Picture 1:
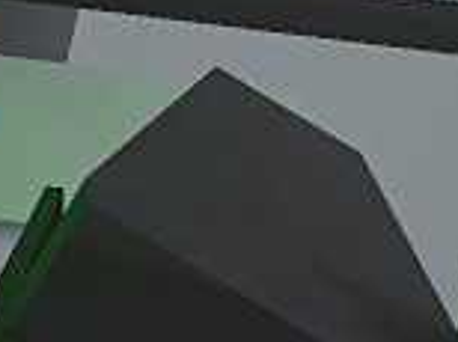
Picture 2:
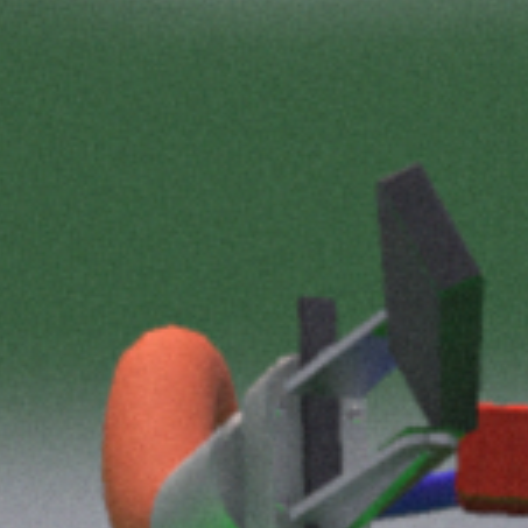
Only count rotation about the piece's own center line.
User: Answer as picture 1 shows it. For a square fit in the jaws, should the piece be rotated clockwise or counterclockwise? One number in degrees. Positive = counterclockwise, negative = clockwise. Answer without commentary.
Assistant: 24
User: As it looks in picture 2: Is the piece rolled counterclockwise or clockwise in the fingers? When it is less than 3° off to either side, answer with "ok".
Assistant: Counterclockwise
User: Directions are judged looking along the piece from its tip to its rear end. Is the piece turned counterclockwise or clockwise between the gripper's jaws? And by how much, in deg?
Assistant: Counterclockwise, 24°
